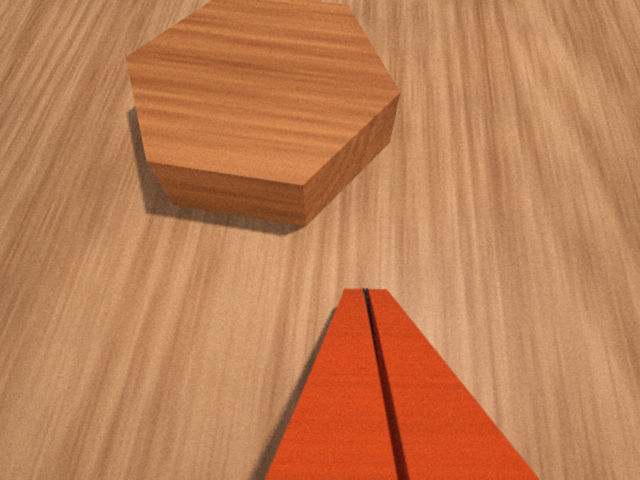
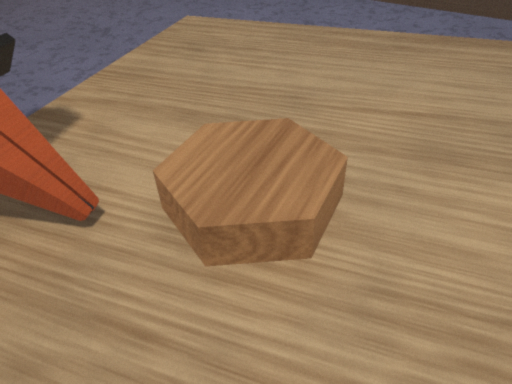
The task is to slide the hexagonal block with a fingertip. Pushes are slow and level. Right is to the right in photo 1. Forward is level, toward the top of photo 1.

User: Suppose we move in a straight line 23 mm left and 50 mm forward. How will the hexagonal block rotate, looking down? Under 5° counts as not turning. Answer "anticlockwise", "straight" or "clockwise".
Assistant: straight
